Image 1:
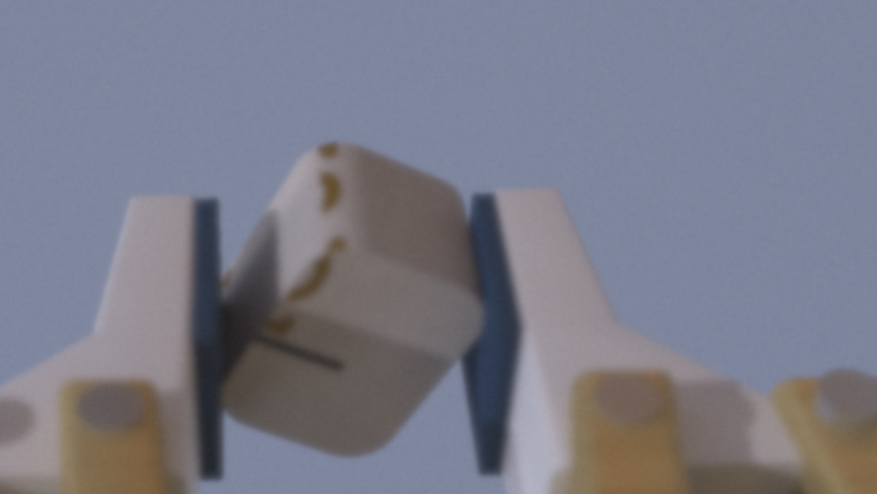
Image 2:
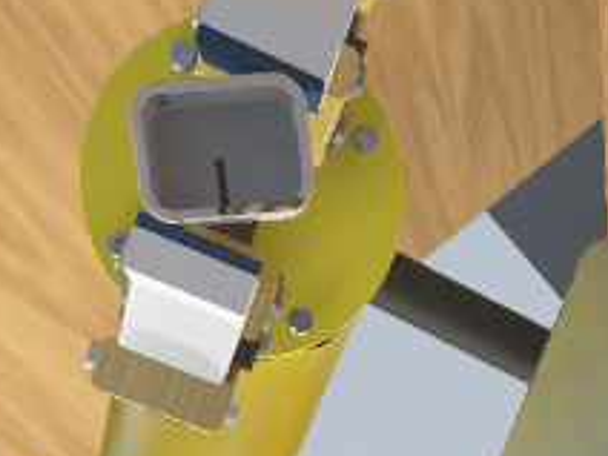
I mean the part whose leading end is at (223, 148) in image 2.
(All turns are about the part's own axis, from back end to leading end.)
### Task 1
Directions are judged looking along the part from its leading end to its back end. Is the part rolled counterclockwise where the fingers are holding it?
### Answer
Yes
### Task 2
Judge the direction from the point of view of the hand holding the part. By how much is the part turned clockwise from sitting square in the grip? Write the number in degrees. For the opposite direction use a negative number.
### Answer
27
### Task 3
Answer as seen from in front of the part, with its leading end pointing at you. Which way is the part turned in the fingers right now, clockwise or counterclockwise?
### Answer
Counterclockwise
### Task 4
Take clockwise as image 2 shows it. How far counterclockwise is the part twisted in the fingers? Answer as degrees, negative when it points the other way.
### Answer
27
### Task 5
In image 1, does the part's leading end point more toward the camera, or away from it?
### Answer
Away
